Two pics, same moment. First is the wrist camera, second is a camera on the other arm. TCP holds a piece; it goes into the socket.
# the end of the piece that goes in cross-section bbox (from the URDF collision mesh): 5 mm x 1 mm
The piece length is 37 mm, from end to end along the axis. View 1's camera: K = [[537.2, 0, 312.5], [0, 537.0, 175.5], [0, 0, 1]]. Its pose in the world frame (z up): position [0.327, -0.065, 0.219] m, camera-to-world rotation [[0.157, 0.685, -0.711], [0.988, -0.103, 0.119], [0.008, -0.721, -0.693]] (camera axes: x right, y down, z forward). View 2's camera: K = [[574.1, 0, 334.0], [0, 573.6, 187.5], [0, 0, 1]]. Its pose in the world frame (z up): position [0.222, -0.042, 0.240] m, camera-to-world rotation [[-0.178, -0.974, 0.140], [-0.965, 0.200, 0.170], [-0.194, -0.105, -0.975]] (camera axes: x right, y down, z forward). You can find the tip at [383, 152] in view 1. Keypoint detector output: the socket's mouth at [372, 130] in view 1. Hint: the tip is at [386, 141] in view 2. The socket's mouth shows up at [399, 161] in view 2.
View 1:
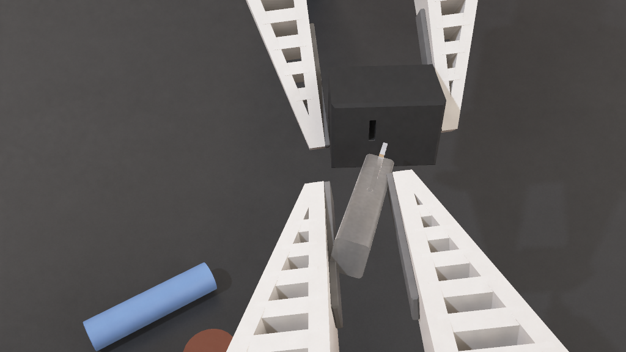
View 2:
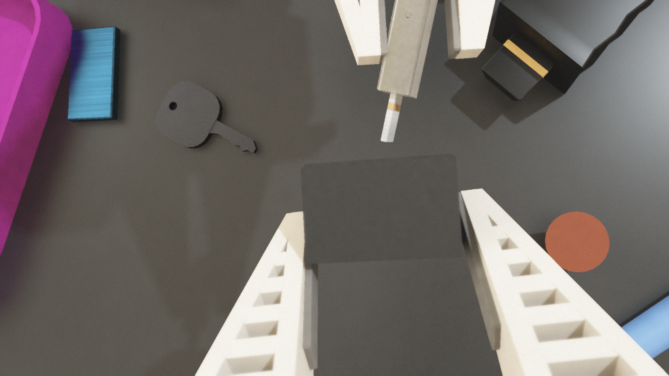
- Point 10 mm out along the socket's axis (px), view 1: [377, 159]
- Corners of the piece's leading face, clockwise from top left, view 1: [383, 141], [387, 143], [382, 162], [378, 161]
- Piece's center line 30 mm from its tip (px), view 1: [356, 234]
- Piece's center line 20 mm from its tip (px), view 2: [411, 25]
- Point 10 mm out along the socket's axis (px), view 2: [395, 103]
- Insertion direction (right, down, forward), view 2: [0.05, 1.00, -0.07]
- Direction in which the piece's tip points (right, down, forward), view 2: [-0.19, 0.97, 0.14]
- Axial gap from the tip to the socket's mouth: 4 mm
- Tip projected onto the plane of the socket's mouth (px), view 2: [388, 164]
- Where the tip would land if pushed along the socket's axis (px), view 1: [380, 140]
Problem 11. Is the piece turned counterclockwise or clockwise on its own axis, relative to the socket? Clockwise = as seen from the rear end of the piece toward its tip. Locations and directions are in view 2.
Clockwise
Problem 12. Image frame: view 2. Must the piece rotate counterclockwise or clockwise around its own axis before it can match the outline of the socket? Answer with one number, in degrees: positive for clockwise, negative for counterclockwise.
-9
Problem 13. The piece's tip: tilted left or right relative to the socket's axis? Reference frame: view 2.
Left
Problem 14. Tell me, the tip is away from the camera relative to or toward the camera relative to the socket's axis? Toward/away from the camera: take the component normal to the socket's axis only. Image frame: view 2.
Away
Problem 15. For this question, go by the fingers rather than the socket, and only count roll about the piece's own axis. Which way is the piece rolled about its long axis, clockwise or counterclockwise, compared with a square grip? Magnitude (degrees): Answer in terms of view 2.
Clockwise, 19 degrees
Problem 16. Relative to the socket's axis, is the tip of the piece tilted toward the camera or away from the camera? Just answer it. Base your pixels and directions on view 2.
Away
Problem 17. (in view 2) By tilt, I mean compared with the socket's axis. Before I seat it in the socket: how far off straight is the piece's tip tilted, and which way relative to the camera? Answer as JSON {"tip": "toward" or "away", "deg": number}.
{"tip": "away", "deg": 11}
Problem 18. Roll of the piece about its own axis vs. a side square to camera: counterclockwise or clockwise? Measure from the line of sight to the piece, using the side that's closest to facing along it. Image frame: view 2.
Clockwise
